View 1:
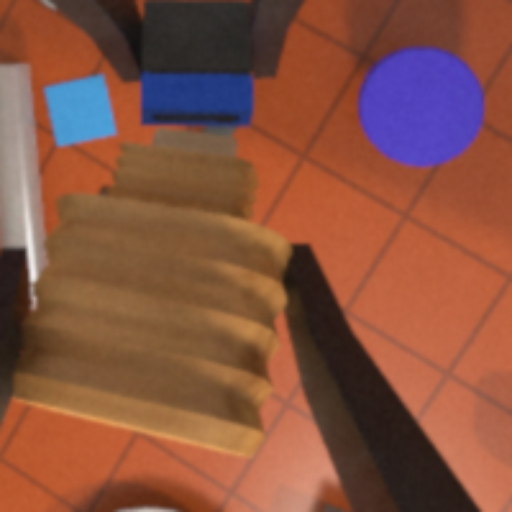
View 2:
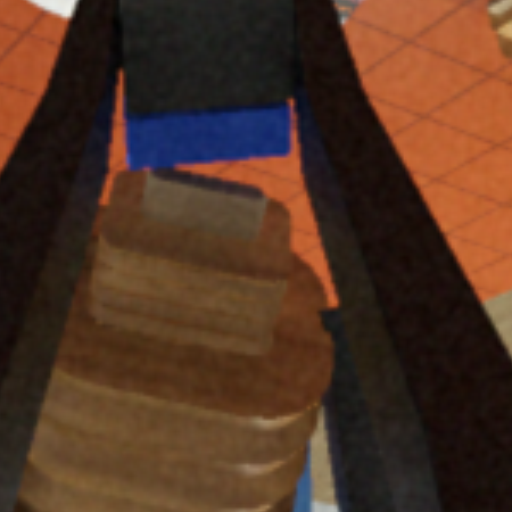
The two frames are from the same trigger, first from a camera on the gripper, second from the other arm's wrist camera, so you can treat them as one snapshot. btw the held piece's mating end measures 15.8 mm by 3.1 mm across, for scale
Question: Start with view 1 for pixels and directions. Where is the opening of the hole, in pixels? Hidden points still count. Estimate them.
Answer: (196, 117)

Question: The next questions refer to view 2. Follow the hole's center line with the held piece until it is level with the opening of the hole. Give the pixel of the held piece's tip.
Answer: (208, 154)

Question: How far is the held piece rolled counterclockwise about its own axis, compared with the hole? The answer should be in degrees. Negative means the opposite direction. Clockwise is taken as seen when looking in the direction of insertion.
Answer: 12

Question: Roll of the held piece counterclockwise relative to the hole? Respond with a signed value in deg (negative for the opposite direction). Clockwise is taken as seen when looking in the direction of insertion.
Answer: 12

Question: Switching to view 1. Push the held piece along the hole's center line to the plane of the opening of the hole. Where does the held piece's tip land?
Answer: (196, 113)

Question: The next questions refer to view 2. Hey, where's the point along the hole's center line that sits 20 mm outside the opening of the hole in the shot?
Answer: (207, 268)

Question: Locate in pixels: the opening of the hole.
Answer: (206, 143)

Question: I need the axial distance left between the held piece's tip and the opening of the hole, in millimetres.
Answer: 4 mm

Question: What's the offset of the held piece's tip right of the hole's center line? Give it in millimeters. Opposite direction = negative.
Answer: 0

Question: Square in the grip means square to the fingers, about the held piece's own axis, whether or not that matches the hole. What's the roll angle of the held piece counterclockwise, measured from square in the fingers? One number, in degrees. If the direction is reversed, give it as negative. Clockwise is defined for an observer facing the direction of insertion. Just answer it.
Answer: 12

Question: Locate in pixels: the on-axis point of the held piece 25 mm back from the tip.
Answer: (172, 337)

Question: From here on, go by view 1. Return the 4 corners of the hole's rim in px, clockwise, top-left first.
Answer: (152, 113), (240, 114), (238, 122), (152, 121)

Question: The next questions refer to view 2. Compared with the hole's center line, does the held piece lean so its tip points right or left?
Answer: Right

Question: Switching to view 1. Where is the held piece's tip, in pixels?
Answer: (196, 135)

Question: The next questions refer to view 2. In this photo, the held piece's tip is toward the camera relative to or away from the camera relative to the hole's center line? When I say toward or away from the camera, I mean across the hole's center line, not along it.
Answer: Toward

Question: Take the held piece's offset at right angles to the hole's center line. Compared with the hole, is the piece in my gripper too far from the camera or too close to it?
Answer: It's too close to the camera.

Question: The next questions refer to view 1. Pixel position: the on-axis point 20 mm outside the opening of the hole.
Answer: (196, 221)

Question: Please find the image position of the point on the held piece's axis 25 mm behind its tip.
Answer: (167, 268)

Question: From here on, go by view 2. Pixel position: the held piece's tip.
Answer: (208, 182)

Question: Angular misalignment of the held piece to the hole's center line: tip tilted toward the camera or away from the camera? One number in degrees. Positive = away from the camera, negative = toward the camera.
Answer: 1

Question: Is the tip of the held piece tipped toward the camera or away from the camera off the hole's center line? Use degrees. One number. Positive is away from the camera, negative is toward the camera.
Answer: 1
